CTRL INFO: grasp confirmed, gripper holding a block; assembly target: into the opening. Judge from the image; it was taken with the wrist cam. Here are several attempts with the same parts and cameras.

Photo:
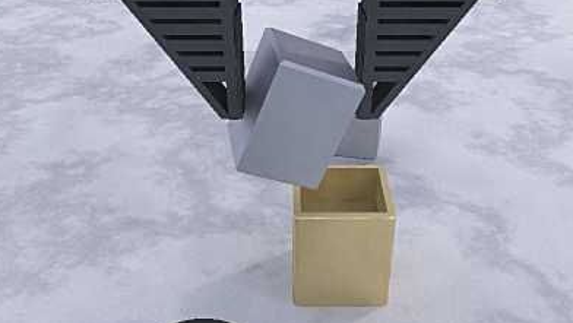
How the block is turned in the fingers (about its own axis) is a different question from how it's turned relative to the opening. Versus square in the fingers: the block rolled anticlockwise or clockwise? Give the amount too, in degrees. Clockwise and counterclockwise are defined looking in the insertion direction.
11.9 degrees anticlockwise
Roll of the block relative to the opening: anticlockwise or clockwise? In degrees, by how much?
11.6 degrees anticlockwise
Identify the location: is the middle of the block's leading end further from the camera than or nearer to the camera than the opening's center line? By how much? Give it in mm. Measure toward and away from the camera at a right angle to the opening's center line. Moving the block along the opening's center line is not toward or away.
3.2 mm nearer

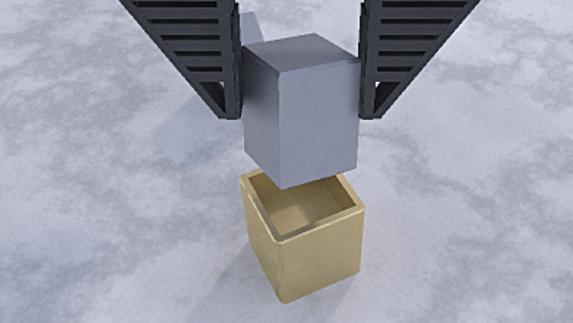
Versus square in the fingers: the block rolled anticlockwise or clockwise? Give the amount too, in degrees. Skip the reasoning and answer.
28.2 degrees anticlockwise
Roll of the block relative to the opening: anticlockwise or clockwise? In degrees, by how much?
3.0 degrees anticlockwise
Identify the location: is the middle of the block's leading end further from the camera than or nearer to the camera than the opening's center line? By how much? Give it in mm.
0.0 mm

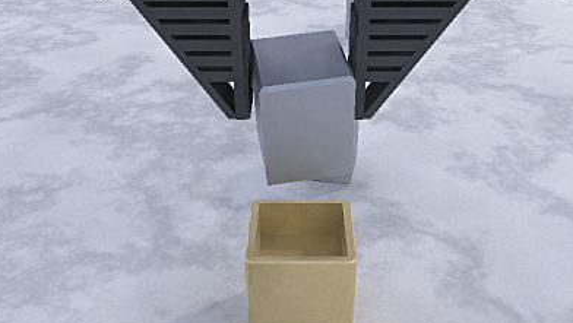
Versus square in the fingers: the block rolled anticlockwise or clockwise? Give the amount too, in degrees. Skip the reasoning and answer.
9.9 degrees anticlockwise
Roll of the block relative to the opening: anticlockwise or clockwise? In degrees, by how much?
9.7 degrees anticlockwise
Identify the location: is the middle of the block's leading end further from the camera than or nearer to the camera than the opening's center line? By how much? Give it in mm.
13.3 mm further

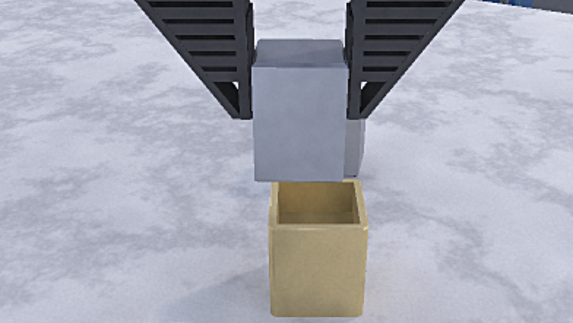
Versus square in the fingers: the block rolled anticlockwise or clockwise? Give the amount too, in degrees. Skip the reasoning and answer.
0.0 degrees
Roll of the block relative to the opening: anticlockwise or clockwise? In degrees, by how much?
0.0 degrees
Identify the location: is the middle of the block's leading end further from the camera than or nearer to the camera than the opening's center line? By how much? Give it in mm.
6.4 mm nearer

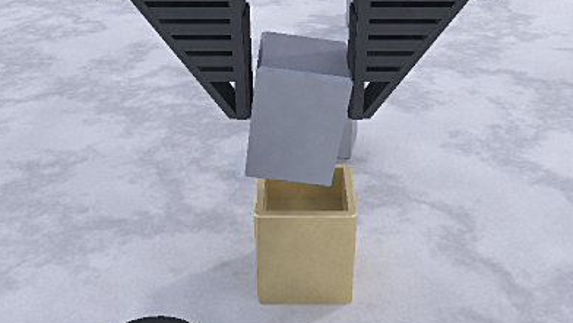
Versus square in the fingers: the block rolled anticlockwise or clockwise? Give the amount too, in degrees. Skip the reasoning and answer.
0.3 degrees clockwise
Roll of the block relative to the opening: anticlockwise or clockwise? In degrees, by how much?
0.0 degrees
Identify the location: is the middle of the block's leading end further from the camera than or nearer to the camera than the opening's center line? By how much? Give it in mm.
2.6 mm nearer

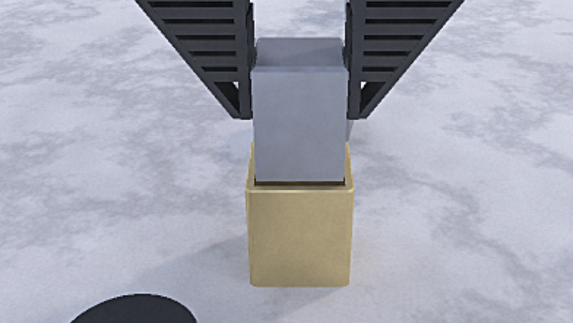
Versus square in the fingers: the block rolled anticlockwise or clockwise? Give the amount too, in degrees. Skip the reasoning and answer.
0.0 degrees
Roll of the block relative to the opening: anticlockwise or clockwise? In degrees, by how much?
0.0 degrees
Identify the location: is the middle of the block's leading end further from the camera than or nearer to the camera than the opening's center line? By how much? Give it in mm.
0.0 mm

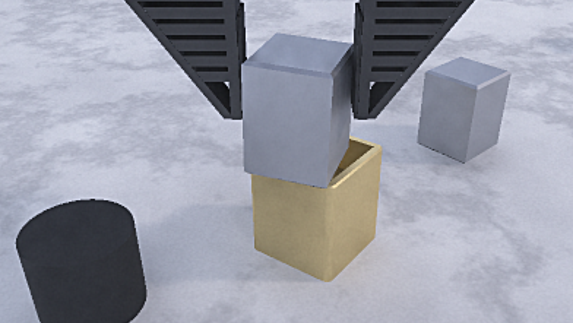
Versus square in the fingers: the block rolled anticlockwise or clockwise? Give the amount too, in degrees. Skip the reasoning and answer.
18.3 degrees clockwise
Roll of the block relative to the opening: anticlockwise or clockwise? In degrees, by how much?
17.2 degrees anticlockwise
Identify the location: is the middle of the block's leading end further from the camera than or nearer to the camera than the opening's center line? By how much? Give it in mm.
5.8 mm nearer

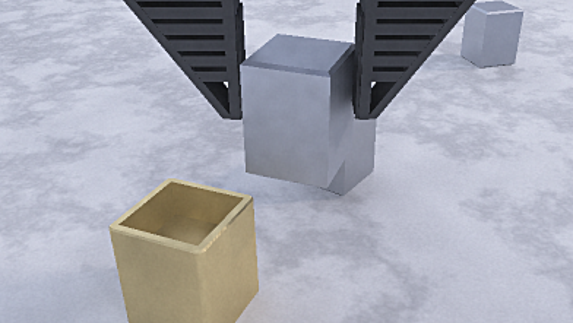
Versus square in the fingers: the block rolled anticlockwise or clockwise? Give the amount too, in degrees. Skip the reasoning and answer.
20.2 degrees clockwise
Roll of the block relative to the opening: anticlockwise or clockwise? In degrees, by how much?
3.4 degrees anticlockwise
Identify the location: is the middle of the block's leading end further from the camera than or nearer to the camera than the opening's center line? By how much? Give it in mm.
7.0 mm further
